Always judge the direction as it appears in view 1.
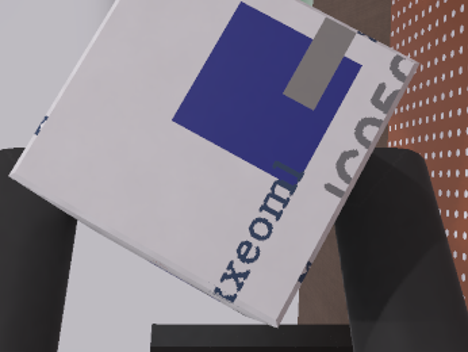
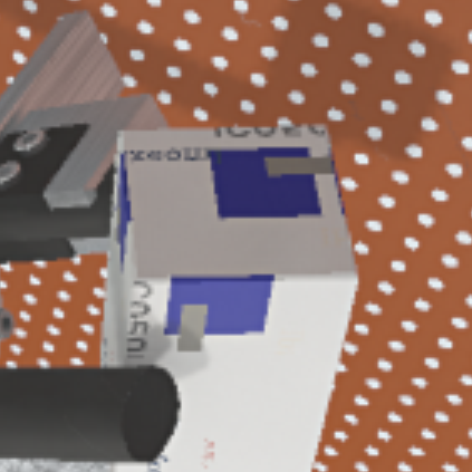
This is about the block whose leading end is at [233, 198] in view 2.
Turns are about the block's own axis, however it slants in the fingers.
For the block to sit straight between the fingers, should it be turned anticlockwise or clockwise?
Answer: Anticlockwise

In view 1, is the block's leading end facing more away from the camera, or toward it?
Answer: Away
